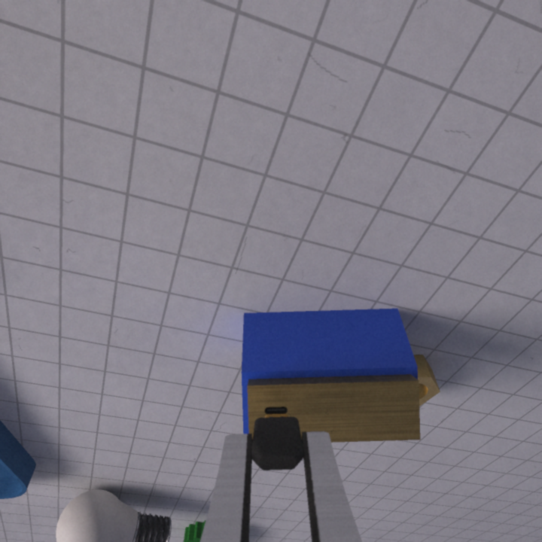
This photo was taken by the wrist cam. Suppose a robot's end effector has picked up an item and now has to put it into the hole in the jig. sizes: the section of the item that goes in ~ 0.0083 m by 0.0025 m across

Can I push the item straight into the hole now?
Yes. It's lined up and straight, so push it straight in.
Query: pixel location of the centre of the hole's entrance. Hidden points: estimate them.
(276,410)
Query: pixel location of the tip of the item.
(276,417)
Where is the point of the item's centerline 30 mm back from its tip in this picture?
(277,455)
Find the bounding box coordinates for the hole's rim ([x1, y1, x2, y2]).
[264, 406, 287, 414]
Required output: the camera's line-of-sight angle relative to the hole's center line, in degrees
19.1 degrees
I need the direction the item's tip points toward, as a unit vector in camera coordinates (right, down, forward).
[0.00, -0.01, 1.00]
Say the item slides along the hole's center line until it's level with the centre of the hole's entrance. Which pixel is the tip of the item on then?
(276,410)
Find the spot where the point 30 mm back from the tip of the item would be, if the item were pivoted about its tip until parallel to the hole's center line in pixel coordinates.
(277,455)
